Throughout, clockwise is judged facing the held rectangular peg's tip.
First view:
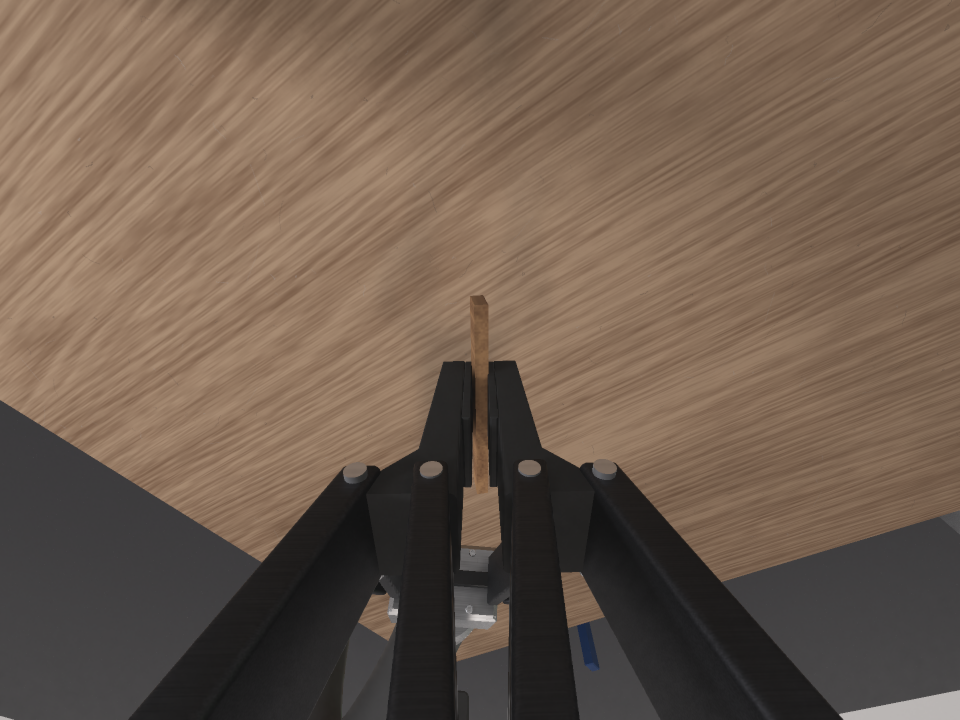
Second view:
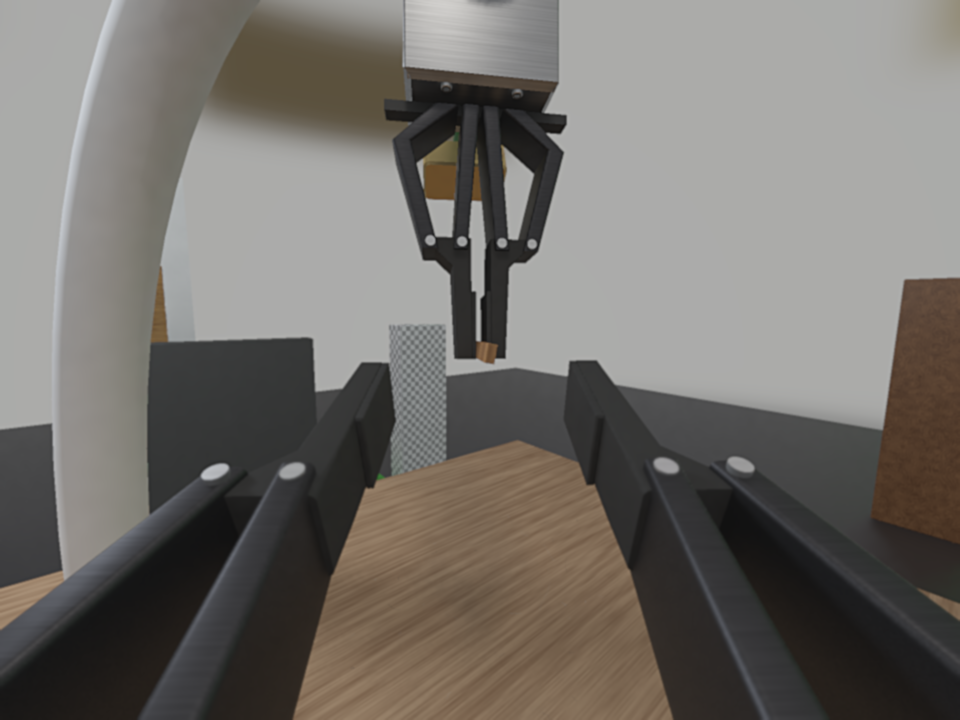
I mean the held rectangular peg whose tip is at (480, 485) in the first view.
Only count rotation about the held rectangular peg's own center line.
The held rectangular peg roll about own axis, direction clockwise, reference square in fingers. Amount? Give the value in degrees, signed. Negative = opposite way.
9
